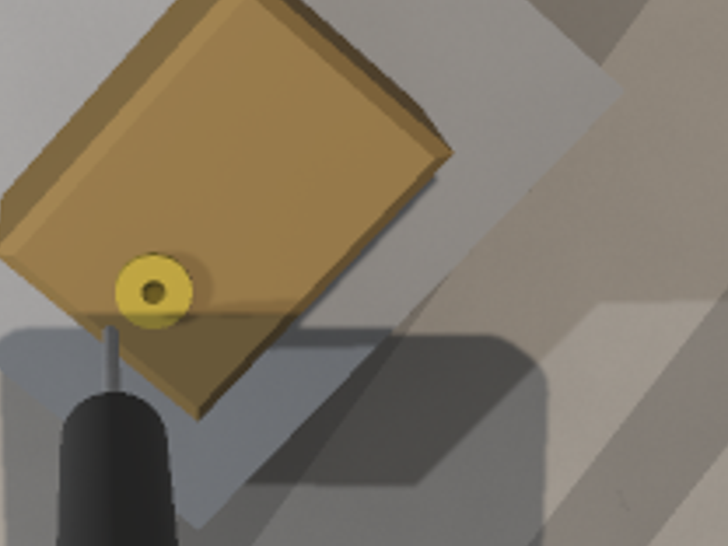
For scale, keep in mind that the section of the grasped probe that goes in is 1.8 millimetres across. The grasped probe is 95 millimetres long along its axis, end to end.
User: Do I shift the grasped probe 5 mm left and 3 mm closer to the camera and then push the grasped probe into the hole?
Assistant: Not yet. That move goes the wrong way. Shift the grasped probe 5 mm right and 3 mm closer to the camera. Then slide it straight in.
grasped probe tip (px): (110, 325)
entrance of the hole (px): (153, 292)
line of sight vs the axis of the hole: 18°
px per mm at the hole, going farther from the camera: 8.0
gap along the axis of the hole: 3 mm
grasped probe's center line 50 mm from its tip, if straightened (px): (116, 500)
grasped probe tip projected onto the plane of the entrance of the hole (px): (110, 318)
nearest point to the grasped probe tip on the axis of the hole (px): (154, 299)
